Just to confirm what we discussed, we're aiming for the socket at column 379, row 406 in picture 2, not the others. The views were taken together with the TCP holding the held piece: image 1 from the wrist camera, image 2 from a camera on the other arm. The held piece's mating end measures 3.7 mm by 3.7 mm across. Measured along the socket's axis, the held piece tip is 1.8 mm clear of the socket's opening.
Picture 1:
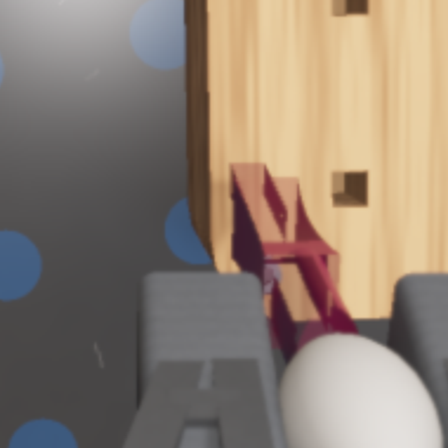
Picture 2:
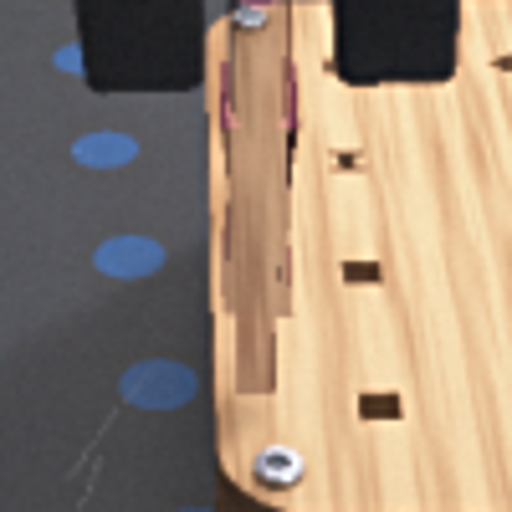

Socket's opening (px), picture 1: (350, 189)
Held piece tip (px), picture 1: (246, 178)
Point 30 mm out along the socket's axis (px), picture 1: (413, 228)
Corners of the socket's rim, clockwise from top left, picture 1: (331, 172), (368, 171), (368, 207), (332, 208)
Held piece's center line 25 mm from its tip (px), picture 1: (280, 256)
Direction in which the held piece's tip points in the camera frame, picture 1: [-0.04, -0.34, 0.94]
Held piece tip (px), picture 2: (255, 380)
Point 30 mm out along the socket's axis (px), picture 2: (388, 138)
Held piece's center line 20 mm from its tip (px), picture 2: (257, 232)
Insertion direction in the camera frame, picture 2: [0.02, 0.90, 0.43]
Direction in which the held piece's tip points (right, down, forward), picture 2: [0.02, 0.80, 0.59]
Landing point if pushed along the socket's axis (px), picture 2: (255, 395)
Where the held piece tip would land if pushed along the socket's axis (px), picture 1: (244, 176)

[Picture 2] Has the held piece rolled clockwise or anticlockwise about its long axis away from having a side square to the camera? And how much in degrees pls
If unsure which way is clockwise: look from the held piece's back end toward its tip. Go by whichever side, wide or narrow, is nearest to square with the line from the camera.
Unclear from this view: somewhere between 29.0 degrees clockwise and 18.0 degrees anticlockwise. A closer look or another angle would help.

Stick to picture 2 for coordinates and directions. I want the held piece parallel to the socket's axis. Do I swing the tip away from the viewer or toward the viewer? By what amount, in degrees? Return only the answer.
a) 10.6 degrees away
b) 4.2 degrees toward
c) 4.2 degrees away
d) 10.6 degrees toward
d

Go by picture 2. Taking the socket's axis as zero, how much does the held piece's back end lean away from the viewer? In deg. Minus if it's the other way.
-10.6

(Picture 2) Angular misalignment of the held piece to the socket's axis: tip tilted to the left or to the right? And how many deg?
1.0 degrees left

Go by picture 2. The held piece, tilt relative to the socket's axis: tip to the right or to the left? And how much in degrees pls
1.0 degrees left

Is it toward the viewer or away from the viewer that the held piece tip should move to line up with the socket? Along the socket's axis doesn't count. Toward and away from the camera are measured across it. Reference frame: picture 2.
Toward

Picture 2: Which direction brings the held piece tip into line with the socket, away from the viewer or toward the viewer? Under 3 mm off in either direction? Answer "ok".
ok

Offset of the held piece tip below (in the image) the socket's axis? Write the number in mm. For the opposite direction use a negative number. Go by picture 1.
-2

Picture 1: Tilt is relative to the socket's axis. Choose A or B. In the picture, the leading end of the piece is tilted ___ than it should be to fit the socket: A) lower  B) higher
B
